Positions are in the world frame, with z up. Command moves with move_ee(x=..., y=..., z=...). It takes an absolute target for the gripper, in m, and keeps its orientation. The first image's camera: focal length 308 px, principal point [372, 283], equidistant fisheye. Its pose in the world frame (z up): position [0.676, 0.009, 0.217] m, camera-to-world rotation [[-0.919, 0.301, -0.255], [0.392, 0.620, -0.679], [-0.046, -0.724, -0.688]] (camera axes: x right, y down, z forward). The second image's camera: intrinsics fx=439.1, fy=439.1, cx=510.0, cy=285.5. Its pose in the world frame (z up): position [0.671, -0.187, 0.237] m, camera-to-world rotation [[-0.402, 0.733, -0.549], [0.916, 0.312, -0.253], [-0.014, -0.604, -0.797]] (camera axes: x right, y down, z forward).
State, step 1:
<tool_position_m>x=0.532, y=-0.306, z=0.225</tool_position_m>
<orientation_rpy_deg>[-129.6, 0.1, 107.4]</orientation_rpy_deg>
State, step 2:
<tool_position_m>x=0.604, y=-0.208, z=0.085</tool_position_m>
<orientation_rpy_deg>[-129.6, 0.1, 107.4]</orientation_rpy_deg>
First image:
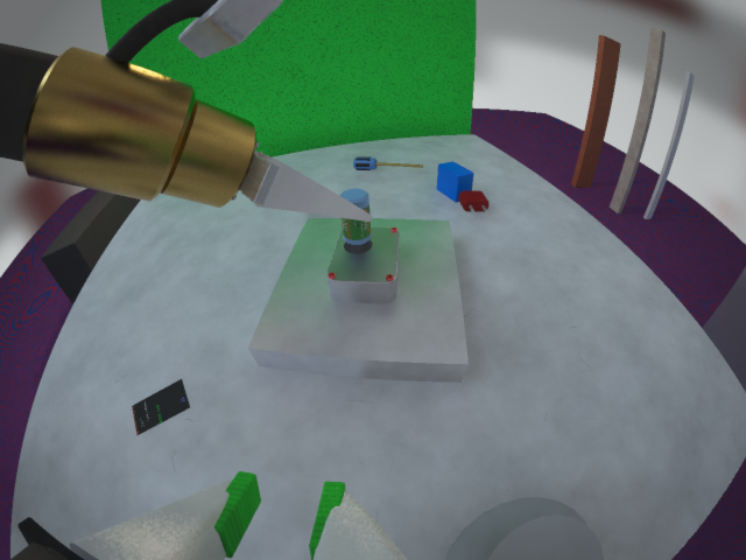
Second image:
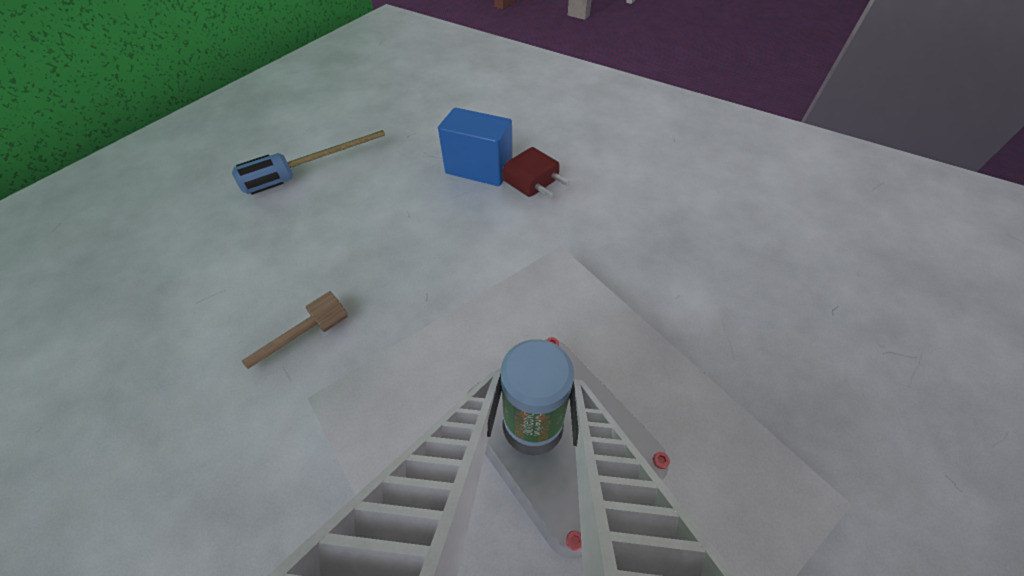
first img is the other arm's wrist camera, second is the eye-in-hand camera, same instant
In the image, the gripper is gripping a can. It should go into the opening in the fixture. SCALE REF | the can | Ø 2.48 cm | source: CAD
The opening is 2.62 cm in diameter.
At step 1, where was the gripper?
x=0.532, y=-0.306, z=0.225

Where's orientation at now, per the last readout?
[-129.6, 0.1, 107.4]
